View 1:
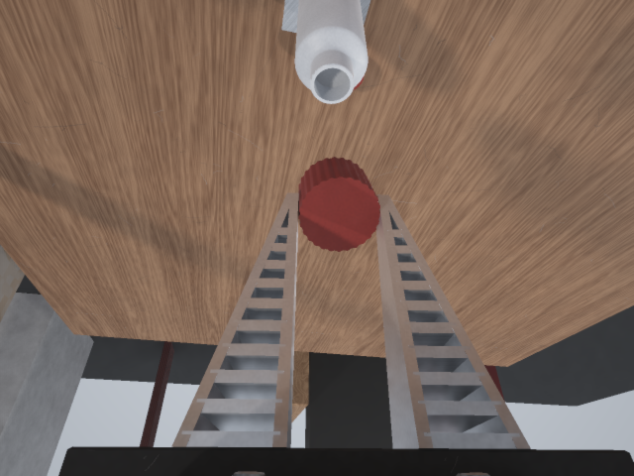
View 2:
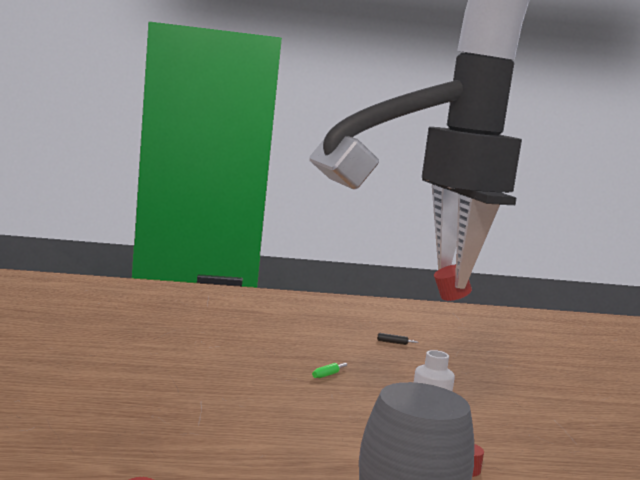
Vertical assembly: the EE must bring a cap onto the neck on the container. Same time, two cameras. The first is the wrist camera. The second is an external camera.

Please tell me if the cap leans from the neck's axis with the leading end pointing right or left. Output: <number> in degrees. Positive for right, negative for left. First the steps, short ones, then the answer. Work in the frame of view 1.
Leading end at (333, 192)
10 mm back along its center line: (336, 204)
If it were straight, that would be at (334, 215)
The difference has a component of 2.6 px right
At about 3.2 px/mm, that's 2.6 / 3.2 = 0.8 mm
Its rear end leans asin(0.8 / 10) = 5° that way, so its leading end points left
Answer: -5
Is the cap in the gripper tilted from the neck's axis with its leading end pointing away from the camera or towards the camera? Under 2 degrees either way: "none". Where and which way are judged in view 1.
Away
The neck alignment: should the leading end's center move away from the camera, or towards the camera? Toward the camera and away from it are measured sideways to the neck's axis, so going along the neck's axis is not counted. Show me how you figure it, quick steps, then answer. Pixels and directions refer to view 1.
View 1: leading end at (333, 192), neck at (332, 85)
View 2: leading end at (456, 293), neck at (437, 354)
Let g be the gap along the axis, d the offset away from view 1's camera, and s the offset to the right in view 1
s ≈ -0.6 mm
In view 1 it looks 32.9 mm out along the axis: 0.54 g + 0.84 d = 32.9
In view 2 it looks 47.3 mm out along the axis: 0.95 g + 0.18 d + 0.27 s = 47.3
Solving: g = 48.4 mm, d = 8.0 mm
Answer: Towards
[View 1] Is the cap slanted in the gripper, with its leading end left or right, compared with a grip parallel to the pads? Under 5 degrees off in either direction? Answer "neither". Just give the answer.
neither
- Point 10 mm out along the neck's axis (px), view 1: (332, 100)
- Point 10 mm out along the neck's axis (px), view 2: (439, 341)
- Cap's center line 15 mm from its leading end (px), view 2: (450, 275)
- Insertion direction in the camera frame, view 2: [-0.11, 0.97, 0.20]
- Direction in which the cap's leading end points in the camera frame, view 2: [0.33, 0.90, 0.28]
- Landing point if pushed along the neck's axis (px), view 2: (447, 354)
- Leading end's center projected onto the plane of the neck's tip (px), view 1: (331, 102)
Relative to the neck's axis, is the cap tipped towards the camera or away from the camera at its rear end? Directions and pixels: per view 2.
Towards
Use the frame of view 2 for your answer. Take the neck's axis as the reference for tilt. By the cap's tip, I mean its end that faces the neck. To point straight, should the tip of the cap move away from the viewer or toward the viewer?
toward
